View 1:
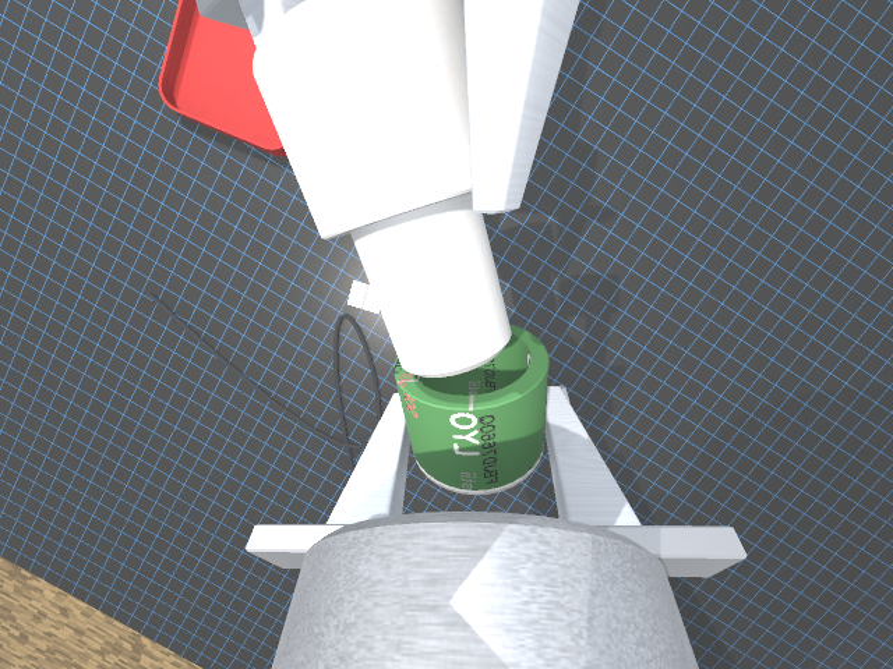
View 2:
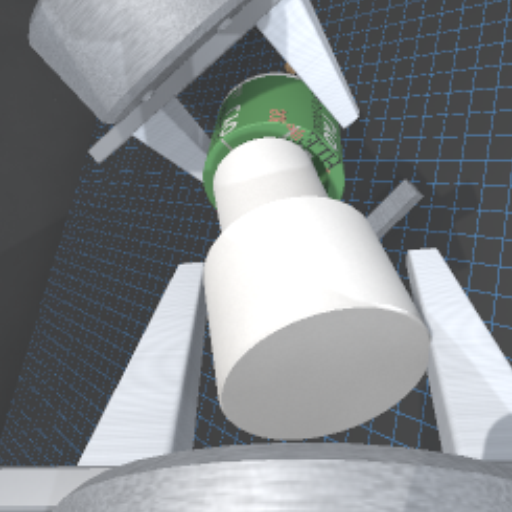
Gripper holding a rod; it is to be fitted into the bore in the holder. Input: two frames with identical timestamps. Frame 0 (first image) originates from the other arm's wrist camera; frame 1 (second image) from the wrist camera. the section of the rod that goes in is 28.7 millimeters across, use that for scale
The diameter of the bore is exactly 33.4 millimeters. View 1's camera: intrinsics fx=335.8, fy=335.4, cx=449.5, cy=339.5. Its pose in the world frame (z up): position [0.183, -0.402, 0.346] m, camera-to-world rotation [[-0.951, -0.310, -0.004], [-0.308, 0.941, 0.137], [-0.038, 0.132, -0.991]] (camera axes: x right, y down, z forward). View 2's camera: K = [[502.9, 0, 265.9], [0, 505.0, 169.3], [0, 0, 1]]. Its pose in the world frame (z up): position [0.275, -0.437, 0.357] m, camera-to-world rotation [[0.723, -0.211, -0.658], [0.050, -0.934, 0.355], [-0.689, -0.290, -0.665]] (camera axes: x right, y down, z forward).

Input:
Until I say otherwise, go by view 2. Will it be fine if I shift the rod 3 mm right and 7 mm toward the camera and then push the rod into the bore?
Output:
No. That move goes the wrong way. Tilt the rod's rear end 14° left, pivoting on its leading end. Move the rod 3 mm right and 7 mm away from the camera. Then guide it straight in.
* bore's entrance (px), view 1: (469, 355)
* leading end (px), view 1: (457, 352)
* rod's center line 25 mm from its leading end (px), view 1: (427, 255)
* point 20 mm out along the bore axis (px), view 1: (463, 289)
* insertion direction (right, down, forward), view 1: [0.10, 0.85, 0.52]
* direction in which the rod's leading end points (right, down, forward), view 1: [0.28, 0.89, 0.35]
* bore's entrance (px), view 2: (273, 183)
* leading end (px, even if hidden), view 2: (262, 177)
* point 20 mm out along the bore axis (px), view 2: (269, 229)
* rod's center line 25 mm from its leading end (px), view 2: (282, 236)
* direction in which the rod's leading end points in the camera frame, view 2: [-0.19, -0.56, 0.80]
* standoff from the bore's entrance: 6 mm
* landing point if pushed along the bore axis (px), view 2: (264, 165)
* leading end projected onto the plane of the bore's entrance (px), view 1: (459, 371)
